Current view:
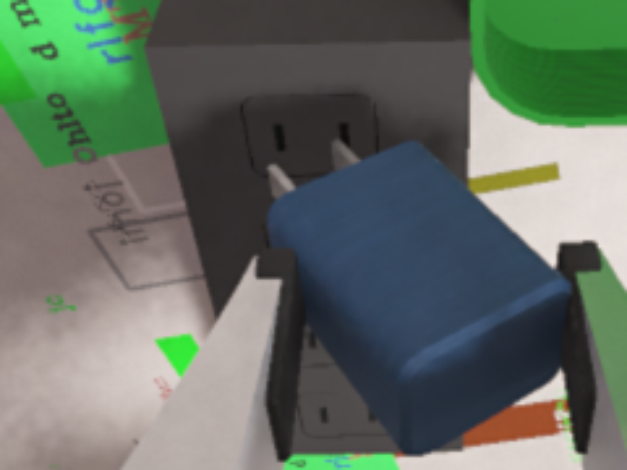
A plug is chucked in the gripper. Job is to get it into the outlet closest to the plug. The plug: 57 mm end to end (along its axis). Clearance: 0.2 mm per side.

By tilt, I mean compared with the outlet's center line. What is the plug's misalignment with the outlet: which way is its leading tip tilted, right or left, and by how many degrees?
Left, 32 degrees
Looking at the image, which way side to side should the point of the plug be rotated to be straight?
Right
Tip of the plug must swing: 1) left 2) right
2
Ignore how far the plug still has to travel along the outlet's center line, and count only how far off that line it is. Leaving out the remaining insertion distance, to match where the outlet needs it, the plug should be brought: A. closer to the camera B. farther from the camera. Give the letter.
B
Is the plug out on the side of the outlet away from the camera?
No
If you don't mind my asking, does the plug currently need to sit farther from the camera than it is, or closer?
farther
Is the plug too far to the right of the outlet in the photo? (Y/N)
N
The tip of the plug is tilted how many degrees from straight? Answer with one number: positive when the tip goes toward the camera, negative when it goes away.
-9°
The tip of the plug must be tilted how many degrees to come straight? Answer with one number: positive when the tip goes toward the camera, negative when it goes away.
+9°
